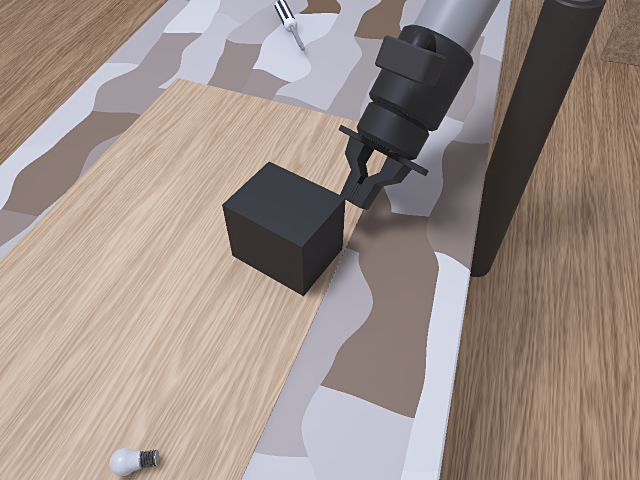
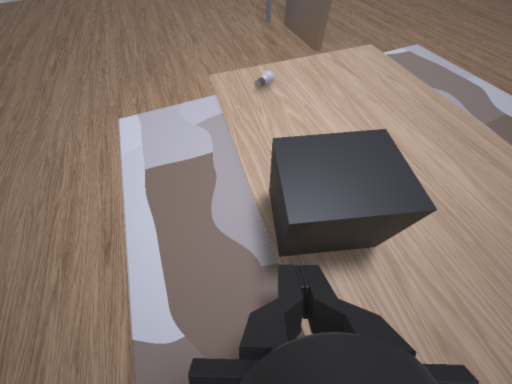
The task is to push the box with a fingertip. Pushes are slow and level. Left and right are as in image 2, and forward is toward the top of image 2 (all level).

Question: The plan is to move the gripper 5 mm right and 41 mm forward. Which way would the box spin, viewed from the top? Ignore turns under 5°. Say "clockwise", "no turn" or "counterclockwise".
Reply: clockwise
